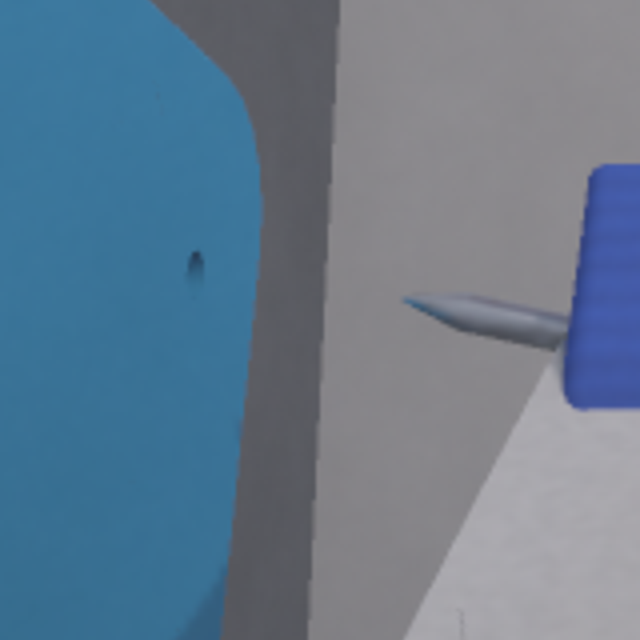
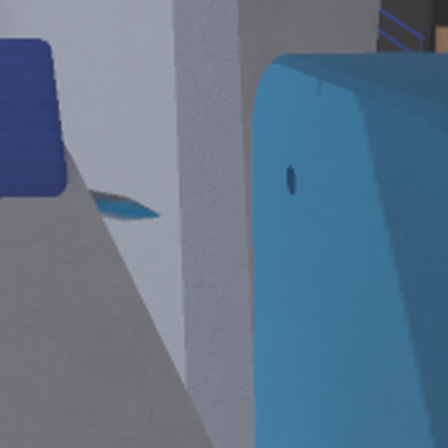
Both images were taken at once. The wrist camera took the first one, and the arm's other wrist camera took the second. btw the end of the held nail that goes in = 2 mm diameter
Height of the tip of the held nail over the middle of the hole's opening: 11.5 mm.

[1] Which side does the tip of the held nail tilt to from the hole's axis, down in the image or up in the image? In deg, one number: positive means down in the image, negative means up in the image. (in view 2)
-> +11
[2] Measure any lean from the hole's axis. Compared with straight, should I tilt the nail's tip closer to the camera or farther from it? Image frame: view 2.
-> Closer to the camera.
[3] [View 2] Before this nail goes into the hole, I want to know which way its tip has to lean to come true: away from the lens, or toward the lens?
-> Toward the lens
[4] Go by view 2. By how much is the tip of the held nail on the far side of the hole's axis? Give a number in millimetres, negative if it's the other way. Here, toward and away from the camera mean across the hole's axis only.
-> -1.1
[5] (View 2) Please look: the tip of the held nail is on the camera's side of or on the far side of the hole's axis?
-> Camera's side
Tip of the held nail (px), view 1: [403, 298]
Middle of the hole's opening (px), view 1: [195, 275]
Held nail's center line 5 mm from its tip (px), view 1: [501, 319]
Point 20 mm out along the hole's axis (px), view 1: [580, 271]
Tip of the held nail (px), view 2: [159, 215]
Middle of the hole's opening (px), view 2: [291, 180]
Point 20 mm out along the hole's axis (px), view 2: [54, 182]
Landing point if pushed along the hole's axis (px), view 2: [298, 214]
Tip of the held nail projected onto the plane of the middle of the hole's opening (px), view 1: [174, 300]
